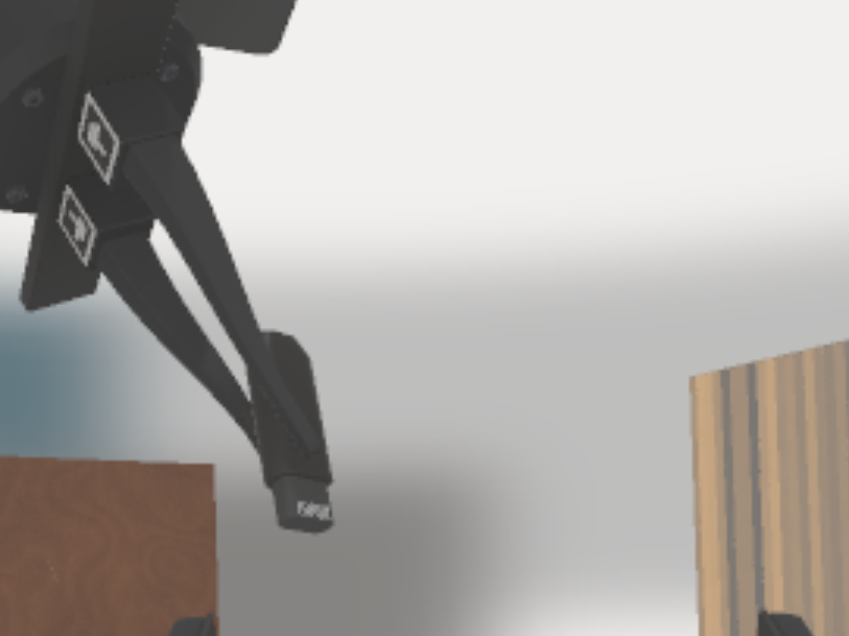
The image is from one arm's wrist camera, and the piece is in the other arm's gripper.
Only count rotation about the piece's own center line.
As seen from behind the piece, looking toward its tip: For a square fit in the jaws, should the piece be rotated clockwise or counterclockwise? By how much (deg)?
18 degrees clockwise
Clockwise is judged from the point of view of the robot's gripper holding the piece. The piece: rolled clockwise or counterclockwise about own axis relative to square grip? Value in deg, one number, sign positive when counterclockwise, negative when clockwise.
18
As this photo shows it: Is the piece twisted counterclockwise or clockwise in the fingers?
clockwise
